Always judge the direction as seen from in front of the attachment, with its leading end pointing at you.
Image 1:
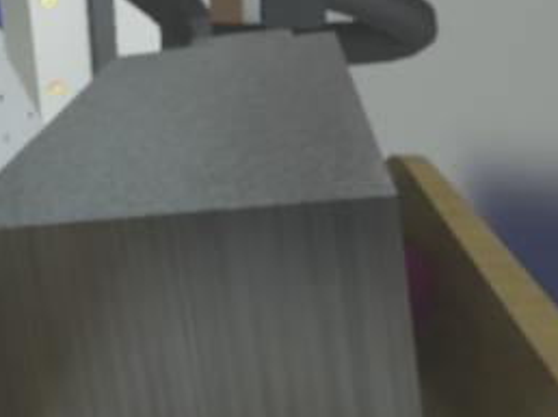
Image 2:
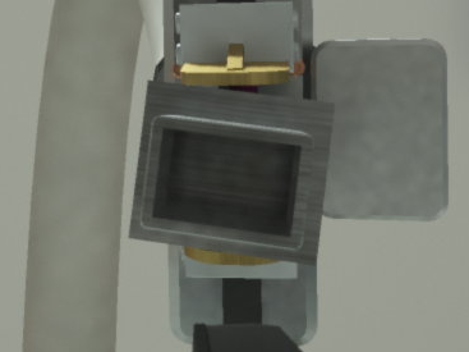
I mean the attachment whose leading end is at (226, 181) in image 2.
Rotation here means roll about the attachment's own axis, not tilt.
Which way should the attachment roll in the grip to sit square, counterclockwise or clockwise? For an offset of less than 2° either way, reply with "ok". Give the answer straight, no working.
counterclockwise
